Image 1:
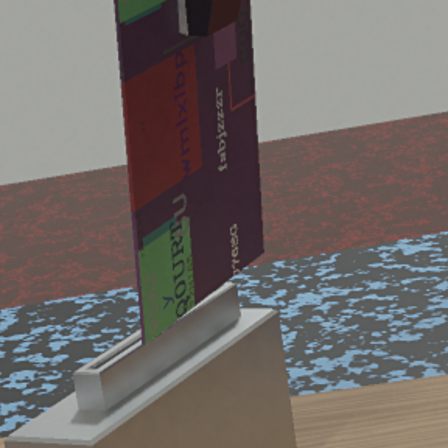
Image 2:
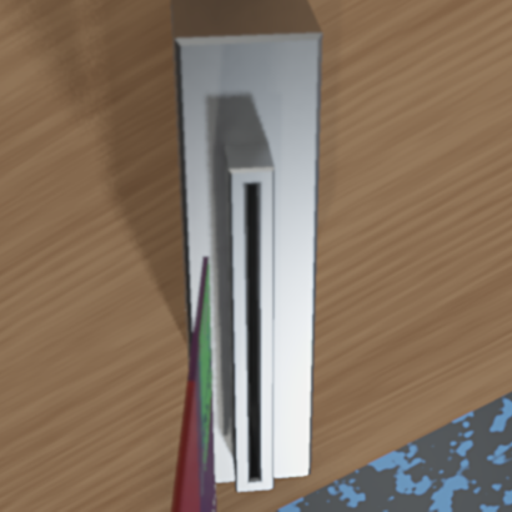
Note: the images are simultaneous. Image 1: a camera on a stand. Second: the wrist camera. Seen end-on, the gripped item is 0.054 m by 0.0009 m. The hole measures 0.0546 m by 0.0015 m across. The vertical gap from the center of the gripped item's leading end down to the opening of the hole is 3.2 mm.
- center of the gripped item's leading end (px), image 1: (206, 296)
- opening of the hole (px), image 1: (159, 324)
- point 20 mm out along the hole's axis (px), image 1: (144, 232)
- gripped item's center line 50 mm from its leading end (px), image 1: (190, 65)
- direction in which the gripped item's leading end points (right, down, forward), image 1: [0.04, 0.91, 0.41]
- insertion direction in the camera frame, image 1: [0.12, 0.94, 0.32]
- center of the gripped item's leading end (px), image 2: (210, 412)
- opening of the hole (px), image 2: (253, 345)
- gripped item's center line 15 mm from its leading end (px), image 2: (204, 482)
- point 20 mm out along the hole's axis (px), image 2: (268, 440)
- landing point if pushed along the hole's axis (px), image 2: (209, 397)
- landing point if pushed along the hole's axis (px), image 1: (208, 311)

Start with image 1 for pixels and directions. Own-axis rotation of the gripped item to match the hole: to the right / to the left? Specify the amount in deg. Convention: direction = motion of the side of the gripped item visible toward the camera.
0 deg

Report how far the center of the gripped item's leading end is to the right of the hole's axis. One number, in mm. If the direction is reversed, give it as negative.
10.7

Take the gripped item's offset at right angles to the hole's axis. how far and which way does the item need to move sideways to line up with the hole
10.7 mm left

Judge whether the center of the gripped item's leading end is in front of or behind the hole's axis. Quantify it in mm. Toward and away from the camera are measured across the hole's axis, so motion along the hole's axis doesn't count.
behind, 4.5 mm

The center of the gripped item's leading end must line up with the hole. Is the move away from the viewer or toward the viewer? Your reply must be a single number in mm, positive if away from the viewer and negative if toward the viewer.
-4.5

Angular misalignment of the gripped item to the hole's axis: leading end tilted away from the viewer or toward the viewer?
away

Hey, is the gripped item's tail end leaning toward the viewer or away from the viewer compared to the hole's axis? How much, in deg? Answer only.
toward, 6 deg

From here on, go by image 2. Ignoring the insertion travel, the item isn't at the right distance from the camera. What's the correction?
Bring it closer to the camera.

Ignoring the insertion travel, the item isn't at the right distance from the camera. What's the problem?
It's too far from the camera.

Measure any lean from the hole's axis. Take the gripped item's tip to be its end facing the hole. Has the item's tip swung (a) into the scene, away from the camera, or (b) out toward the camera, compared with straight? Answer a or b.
a
